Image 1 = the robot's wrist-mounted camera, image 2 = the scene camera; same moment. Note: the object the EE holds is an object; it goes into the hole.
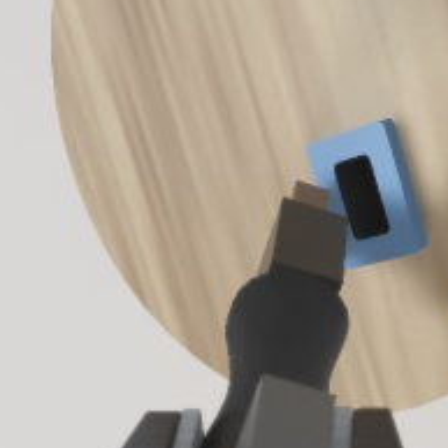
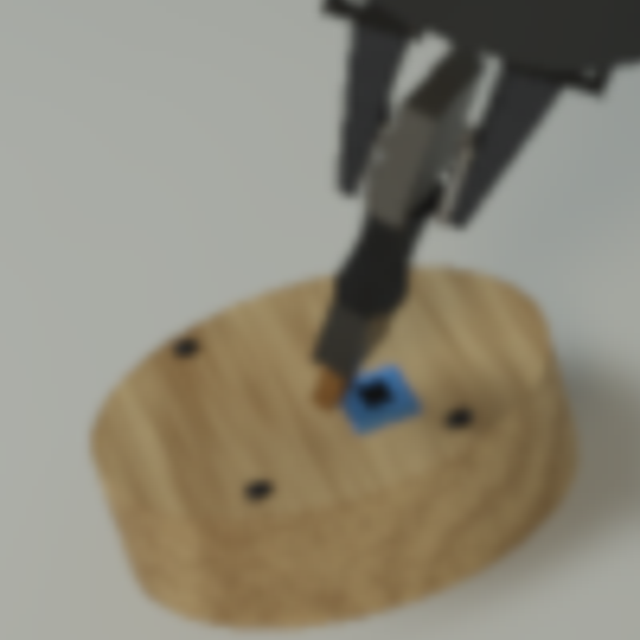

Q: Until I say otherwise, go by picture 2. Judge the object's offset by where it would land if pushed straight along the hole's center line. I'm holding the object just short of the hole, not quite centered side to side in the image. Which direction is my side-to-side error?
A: Leftward.
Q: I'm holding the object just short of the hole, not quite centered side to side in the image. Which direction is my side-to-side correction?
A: Rightward.
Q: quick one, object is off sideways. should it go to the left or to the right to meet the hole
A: to the right
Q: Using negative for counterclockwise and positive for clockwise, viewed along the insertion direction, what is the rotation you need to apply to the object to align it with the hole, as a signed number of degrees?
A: -43°
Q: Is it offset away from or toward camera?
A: Toward
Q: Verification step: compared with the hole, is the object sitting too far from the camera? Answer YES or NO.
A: NO
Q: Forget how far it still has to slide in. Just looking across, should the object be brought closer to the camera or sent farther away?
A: farther away
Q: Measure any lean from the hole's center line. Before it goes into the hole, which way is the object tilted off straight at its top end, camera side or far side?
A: Camera side
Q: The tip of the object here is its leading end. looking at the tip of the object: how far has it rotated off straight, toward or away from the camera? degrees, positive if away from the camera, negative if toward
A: +23°
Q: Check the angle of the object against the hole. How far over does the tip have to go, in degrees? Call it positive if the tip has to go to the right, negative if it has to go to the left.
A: +26°
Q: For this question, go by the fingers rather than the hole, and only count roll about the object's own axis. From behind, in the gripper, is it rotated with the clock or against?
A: with
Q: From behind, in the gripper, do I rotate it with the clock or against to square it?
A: against
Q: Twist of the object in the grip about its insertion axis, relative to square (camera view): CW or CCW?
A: CW
